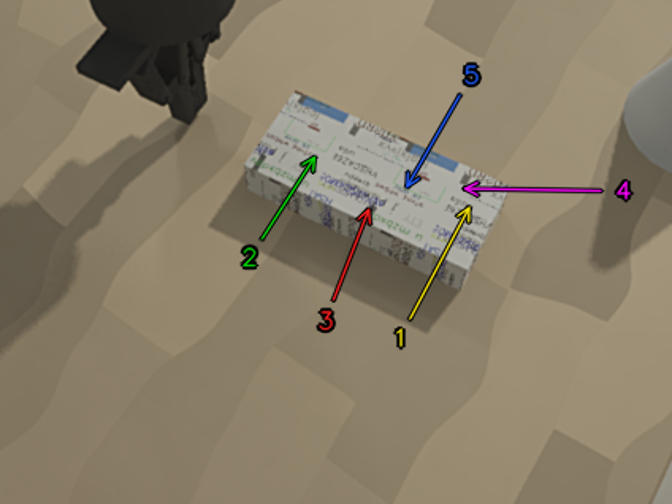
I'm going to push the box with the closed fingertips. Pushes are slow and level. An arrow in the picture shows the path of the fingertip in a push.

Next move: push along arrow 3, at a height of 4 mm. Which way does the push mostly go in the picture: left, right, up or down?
up

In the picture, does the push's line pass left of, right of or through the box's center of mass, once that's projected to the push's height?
Through it

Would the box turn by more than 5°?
No.
